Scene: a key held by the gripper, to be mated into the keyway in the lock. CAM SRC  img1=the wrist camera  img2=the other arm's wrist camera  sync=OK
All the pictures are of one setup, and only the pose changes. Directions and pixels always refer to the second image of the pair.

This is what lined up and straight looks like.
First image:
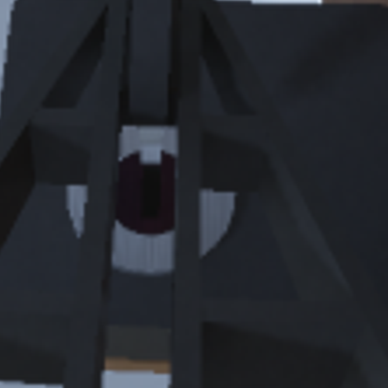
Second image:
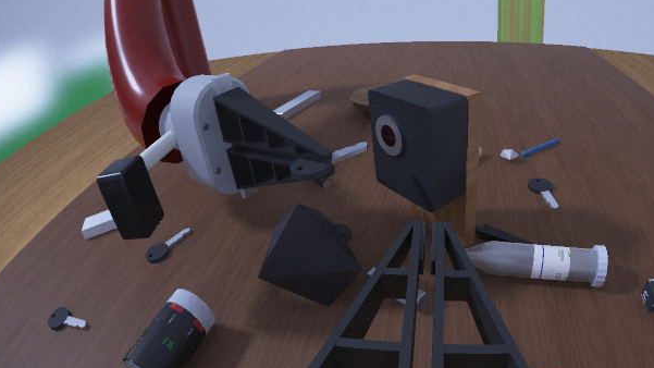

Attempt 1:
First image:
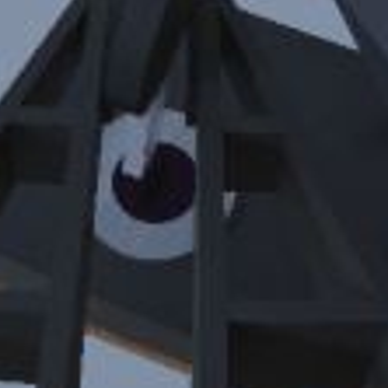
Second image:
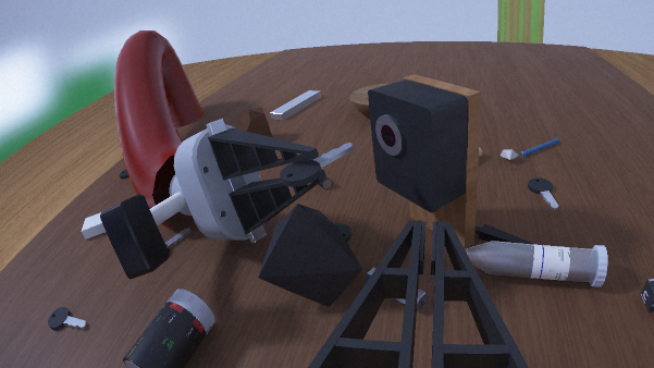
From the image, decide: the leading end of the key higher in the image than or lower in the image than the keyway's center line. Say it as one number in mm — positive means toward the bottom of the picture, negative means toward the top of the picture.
-3.1
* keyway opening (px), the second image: x=388, y=135
